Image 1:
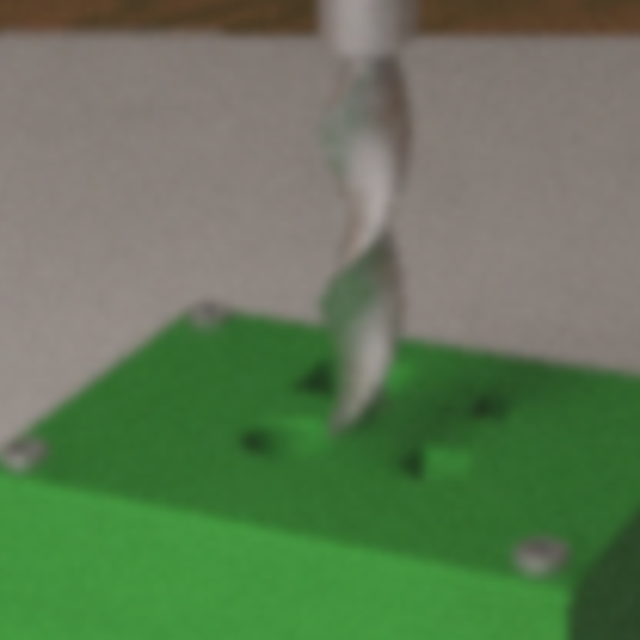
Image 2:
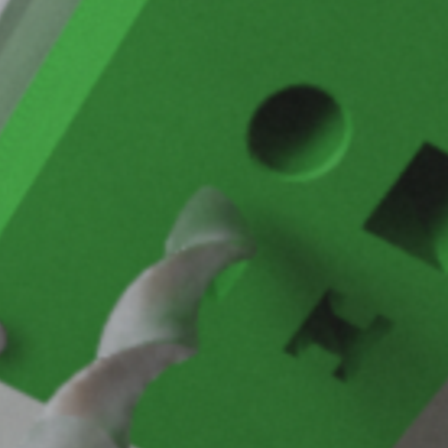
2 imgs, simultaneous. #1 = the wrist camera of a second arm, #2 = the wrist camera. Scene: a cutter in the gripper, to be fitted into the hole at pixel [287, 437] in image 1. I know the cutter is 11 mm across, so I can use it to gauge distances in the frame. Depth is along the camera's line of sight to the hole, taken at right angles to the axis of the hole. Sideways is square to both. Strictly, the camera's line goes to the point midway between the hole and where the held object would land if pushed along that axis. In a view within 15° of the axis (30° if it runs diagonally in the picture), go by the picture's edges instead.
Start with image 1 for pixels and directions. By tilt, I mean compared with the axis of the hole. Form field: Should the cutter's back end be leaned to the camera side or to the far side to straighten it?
The back end should be leaned 21° to the far side.
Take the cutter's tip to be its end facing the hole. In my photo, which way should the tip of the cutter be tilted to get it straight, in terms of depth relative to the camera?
Toward the camera
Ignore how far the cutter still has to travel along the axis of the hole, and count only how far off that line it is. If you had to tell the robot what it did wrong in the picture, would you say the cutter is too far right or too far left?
I'd say it's too far right.
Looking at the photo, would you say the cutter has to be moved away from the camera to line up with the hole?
Yes
